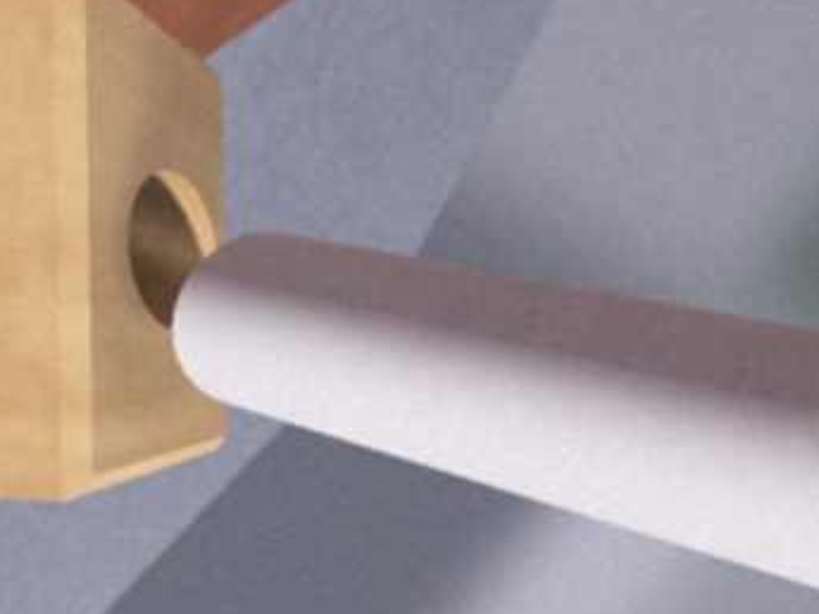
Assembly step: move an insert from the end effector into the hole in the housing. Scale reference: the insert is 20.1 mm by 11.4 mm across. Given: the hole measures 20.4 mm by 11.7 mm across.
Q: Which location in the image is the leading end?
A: (266, 320)
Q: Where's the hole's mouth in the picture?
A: (177, 252)
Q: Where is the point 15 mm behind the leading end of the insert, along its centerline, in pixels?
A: (490, 375)
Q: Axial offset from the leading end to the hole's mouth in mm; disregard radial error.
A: 8 mm
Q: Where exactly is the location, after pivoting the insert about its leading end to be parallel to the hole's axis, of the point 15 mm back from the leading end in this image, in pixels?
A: (515, 313)
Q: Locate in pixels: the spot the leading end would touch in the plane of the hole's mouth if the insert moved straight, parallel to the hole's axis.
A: (148, 323)
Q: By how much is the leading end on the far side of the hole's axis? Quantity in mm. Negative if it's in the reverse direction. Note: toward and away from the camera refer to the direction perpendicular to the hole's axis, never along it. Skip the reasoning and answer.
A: -7
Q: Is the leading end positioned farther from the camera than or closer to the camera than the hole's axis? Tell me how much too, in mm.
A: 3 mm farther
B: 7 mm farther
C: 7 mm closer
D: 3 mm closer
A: C
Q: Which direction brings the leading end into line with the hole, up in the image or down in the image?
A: up
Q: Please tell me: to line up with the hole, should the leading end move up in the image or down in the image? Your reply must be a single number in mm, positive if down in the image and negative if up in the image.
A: -5
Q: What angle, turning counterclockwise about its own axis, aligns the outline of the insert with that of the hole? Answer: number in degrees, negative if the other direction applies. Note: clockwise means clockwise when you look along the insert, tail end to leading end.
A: +1
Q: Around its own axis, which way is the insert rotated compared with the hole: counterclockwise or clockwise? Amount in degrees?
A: 1° clockwise
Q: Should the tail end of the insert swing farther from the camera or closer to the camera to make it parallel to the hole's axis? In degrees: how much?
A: 19° farther
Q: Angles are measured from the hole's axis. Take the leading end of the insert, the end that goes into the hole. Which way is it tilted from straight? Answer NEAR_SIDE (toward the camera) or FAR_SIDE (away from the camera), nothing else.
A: FAR_SIDE
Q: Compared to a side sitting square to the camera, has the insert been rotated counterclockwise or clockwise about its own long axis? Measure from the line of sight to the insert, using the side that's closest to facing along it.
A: counterclockwise
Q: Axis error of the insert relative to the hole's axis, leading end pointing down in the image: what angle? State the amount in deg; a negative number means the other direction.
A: -13
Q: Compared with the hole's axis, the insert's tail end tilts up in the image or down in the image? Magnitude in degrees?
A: 13° down
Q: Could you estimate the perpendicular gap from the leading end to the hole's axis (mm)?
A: 8
